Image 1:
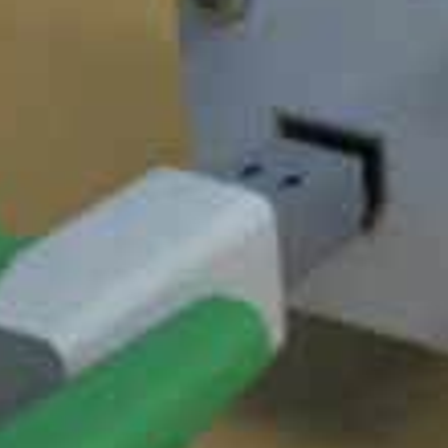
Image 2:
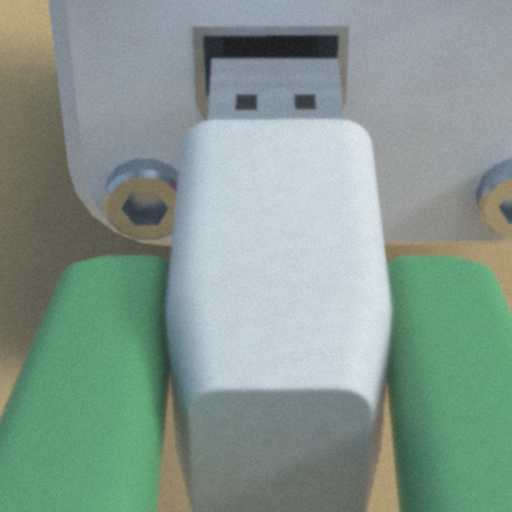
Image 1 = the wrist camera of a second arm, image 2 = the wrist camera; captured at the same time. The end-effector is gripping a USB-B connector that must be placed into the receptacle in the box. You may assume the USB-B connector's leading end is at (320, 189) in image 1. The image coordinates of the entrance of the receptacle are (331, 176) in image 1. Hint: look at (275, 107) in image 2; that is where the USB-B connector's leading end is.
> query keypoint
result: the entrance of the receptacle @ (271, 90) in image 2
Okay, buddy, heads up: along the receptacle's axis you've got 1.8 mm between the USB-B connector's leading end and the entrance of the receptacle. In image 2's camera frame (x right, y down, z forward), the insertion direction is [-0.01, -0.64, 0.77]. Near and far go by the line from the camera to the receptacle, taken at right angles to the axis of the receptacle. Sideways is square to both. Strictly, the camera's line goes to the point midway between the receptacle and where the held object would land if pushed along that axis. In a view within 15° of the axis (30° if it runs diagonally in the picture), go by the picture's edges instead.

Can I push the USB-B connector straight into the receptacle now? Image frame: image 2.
Yes. It's lined up and straight, so slide it straight in.
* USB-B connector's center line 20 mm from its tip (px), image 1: (148, 307)
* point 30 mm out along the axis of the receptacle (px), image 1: (64, 359)
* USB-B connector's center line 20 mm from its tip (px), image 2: (277, 297)
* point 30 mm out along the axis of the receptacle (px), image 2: (273, 398)
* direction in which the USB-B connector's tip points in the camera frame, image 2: [-0.01, -0.64, 0.77]
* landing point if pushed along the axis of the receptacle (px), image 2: (275, 93)
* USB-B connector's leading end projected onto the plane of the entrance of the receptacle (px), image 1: (334, 179)
